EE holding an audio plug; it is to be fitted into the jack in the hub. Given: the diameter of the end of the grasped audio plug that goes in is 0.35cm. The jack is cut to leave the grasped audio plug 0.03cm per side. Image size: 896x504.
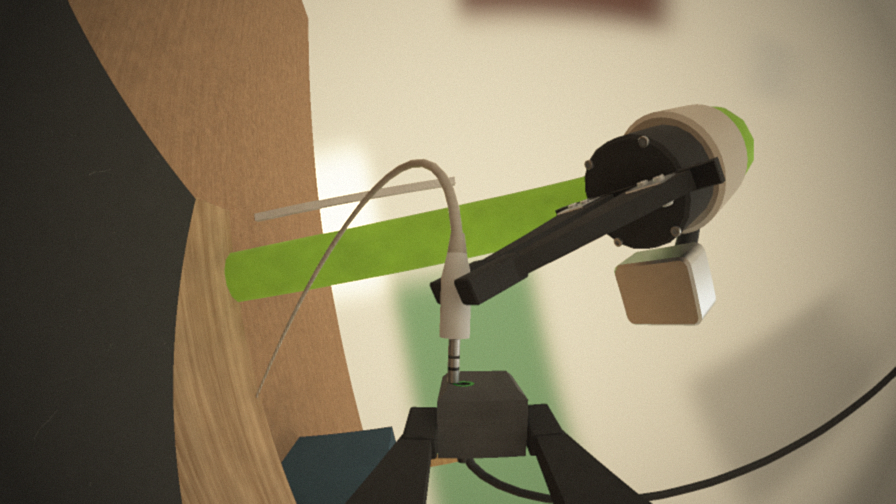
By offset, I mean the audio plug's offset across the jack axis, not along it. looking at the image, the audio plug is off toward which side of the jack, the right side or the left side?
the left side
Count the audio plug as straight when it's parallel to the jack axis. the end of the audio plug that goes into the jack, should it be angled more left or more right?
right
